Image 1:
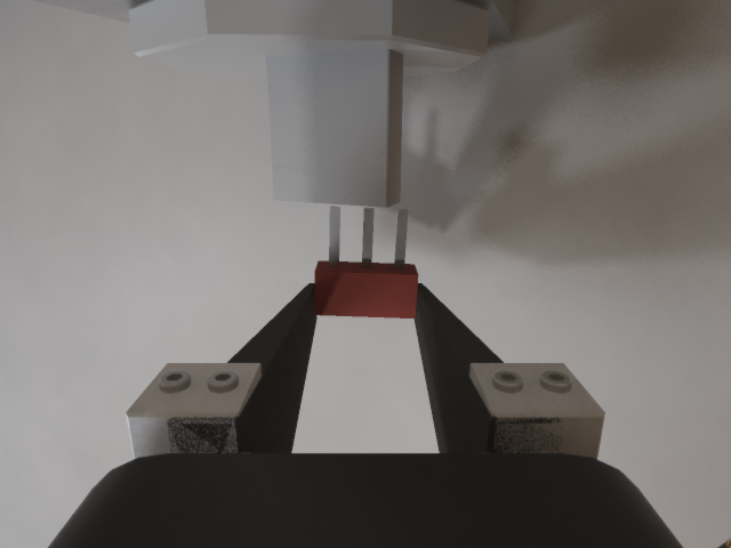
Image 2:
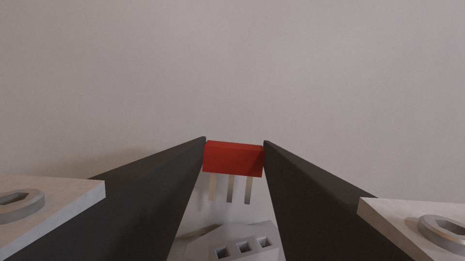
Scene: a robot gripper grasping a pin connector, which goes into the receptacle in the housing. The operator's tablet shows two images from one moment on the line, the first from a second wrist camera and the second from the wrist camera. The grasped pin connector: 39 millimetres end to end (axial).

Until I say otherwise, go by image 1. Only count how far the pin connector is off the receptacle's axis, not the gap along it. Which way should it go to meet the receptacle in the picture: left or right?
Left
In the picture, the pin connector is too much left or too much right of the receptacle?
Too much right
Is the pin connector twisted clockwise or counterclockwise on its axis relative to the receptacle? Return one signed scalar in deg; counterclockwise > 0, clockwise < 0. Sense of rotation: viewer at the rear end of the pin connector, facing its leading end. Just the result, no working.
-21
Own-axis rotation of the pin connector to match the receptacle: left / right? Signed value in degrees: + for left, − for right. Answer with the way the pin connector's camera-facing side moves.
21
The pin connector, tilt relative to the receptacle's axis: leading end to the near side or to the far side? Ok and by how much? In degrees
0°
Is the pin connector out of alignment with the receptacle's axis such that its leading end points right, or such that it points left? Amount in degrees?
Right, 2°
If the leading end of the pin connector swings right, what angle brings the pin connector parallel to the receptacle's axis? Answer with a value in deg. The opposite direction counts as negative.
-2
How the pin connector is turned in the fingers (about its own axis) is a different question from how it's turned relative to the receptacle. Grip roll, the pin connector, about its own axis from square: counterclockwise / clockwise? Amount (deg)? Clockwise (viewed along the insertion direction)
0°
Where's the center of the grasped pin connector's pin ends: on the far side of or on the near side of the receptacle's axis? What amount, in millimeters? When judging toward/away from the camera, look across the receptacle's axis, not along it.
Far side, 29.9 mm
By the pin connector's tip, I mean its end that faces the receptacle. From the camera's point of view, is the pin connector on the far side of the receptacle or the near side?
The far side
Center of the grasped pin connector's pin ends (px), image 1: (369, 208)
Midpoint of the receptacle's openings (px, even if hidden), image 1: (336, 200)
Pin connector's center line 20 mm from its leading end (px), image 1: (366, 262)
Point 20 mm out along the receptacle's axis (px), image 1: (337, 266)
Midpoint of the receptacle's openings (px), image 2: (244, 246)
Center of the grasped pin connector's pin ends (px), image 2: (229, 201)
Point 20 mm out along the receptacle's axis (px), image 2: (246, 212)
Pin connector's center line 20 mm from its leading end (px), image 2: (231, 173)
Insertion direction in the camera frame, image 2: [-0.06, 0.98, 0.18]
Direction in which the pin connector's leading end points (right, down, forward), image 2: [-0.10, 0.98, 0.18]
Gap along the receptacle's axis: 7.4 mm
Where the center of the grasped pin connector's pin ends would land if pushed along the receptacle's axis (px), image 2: (228, 210)
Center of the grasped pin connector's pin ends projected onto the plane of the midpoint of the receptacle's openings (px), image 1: (369, 187)
